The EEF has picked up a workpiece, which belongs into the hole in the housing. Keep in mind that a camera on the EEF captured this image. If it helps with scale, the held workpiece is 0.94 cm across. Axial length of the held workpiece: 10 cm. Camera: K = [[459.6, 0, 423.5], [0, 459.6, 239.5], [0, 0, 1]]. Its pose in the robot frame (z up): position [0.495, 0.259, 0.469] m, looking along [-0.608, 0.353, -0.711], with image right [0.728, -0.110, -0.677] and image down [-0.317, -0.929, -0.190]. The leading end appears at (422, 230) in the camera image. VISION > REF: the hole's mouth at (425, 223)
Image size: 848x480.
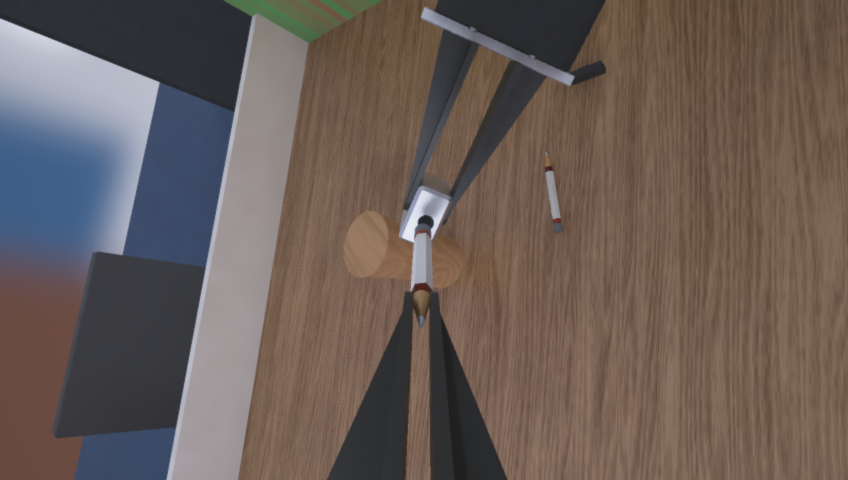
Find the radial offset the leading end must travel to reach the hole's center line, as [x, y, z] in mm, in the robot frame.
[0.5, -1.1, -1.6]
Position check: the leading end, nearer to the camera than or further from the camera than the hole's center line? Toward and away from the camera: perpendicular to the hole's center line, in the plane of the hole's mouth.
nearer
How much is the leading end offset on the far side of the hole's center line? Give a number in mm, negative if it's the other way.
-1.3
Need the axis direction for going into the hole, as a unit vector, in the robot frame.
[-0.45, 0.67, -0.60]
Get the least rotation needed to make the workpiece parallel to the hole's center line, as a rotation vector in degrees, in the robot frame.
[0, 0, 0]
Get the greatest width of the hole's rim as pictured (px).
17 px
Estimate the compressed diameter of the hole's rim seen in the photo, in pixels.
16 px
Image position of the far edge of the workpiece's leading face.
(422, 236)
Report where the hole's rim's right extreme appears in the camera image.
(434, 223)
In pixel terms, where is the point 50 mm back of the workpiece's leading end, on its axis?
(422, 268)
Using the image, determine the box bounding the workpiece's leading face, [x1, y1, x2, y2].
[416, 224, 429, 236]
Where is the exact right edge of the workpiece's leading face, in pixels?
(429, 230)
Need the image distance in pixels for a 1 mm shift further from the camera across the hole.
1.6
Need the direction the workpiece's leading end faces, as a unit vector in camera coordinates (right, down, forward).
[0.00, -0.36, 0.93]
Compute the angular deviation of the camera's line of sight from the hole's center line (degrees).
19 degrees
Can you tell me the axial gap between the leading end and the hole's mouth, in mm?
17.1 mm
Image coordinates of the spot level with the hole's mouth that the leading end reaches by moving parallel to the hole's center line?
(423, 220)
